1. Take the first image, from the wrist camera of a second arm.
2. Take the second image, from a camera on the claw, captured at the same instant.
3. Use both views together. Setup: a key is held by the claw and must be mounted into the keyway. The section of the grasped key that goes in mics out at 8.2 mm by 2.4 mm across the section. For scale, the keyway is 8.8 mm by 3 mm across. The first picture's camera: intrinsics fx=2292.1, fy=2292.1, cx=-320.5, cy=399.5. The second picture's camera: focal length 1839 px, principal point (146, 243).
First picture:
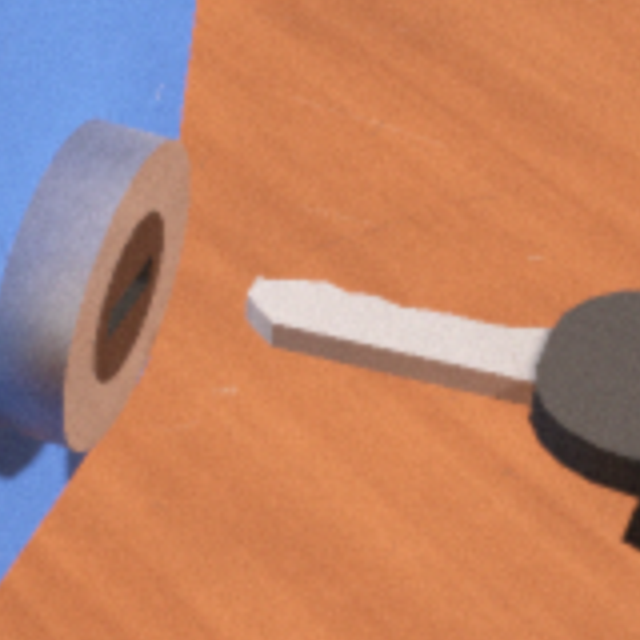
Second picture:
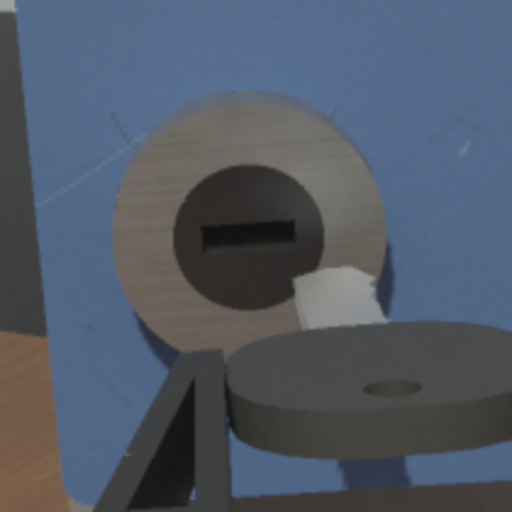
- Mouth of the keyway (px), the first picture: (129, 297)
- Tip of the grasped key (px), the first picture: (251, 298)
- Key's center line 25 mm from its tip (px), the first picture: (573, 370)
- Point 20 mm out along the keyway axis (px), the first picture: (378, 372)
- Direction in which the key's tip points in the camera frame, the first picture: [-0.87, -0.24, 0.43]
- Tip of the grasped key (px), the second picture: (338, 280)
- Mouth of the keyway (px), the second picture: (248, 238)
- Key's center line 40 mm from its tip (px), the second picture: (392, 410)
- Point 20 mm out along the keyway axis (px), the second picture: (253, 300)
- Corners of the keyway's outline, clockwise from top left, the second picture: (200, 226), (294, 219), (296, 250), (202, 256)
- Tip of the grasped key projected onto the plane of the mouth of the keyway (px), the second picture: (332, 257)
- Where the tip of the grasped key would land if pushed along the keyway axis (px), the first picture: (161, 272)

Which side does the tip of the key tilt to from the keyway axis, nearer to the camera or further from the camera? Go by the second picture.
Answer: Further

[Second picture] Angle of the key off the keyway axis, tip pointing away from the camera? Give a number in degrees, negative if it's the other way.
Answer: 3

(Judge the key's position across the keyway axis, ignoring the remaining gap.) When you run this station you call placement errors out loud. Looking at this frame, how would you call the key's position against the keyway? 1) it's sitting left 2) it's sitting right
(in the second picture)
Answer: 2

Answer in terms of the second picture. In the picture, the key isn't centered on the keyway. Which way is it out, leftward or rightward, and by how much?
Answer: Rightward, 7.4 mm

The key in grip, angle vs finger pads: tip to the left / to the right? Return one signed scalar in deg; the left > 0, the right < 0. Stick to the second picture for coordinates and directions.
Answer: 2

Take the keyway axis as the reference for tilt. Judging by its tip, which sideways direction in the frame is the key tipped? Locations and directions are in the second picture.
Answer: Left

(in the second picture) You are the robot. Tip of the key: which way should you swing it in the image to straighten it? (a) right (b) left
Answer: a

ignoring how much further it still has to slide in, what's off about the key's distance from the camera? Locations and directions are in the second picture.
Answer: it's too far

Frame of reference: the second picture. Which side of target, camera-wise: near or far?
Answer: Far.

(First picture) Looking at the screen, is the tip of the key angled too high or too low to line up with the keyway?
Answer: Too low

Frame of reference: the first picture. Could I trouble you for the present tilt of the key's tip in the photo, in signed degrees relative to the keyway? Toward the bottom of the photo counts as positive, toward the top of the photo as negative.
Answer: +4°
